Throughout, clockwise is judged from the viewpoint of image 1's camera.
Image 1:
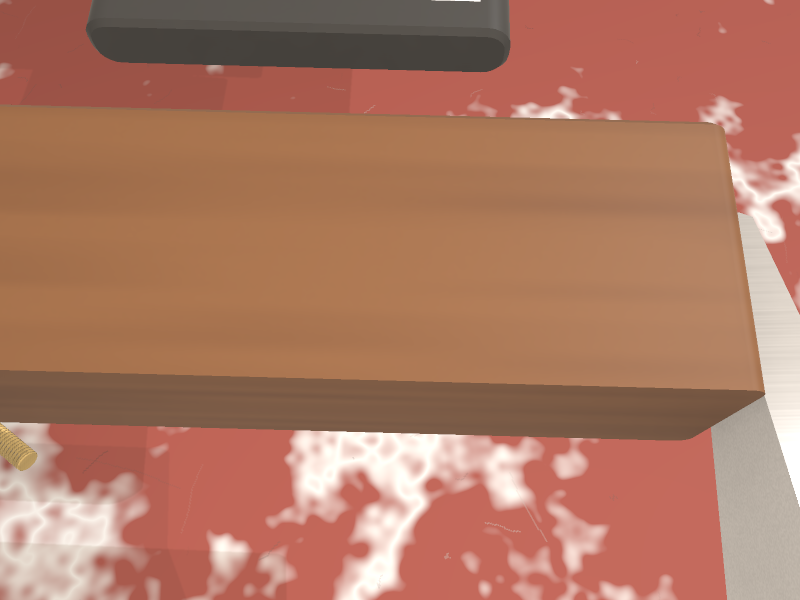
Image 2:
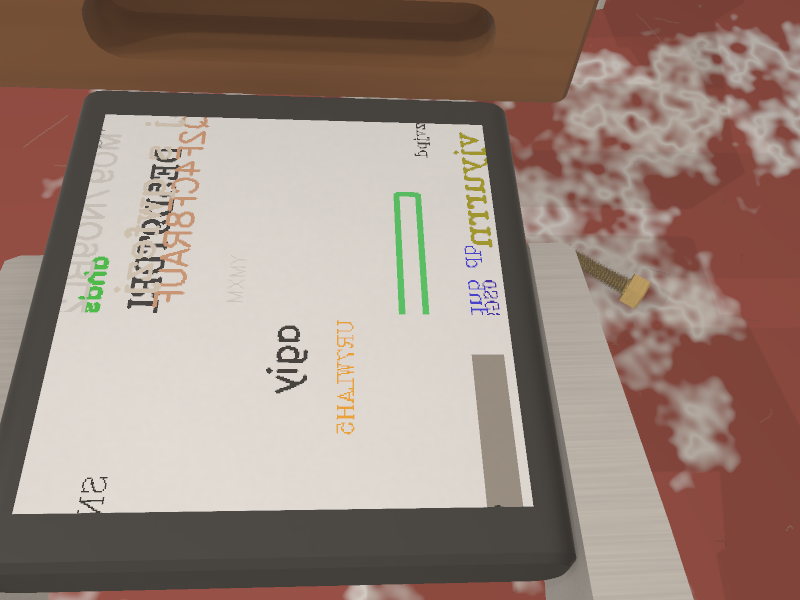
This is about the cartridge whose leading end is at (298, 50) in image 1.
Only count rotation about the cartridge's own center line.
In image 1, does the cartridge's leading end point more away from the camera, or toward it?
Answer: toward
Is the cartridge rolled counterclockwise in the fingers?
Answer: yes
